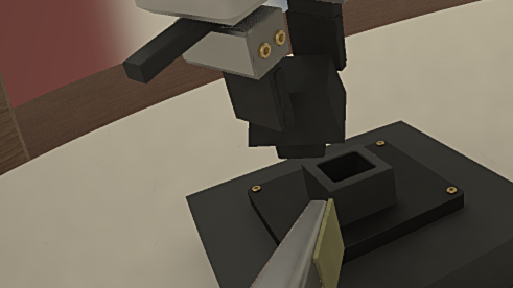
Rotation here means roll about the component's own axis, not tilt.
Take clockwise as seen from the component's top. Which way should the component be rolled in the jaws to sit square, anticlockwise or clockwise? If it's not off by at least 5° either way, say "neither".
clockwise

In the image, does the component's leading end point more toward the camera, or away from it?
away
